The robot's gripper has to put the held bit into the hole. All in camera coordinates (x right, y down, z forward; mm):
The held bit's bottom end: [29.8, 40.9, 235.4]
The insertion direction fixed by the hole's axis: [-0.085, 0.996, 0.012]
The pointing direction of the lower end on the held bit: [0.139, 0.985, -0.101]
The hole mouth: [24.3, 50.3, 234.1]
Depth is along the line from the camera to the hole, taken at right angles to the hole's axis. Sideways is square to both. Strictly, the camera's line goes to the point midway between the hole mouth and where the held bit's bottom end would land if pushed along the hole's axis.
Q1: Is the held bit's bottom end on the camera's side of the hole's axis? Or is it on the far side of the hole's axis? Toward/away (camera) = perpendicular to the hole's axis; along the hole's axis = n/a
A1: far side
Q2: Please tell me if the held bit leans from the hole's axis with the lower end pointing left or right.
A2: right
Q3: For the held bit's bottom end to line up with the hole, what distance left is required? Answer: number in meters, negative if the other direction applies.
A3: 0.0044
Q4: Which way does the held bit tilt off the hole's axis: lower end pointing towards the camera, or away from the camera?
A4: towards
